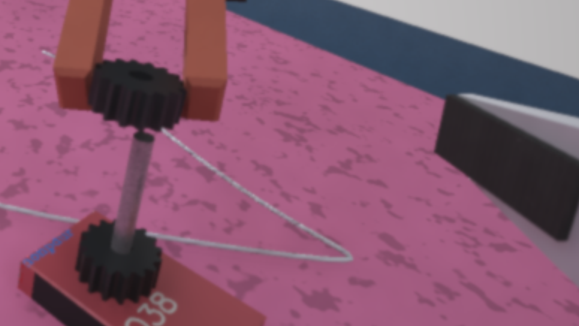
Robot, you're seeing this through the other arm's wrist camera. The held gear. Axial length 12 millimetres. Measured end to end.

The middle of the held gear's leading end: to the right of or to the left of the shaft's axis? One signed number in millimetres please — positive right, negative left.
-5
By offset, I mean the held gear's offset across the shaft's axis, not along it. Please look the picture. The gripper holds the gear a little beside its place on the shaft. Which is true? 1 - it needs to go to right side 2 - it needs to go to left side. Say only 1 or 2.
1
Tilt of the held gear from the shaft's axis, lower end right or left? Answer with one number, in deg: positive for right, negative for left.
-2
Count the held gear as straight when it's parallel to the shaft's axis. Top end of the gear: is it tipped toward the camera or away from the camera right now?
away
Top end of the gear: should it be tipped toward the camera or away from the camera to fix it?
toward
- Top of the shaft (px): [144, 136]
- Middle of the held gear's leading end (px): [133, 110]
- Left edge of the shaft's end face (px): [133, 134]
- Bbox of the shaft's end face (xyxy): [133, 131, 154, 142]
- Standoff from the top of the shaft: 8 mm
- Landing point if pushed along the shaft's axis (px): [128, 132]
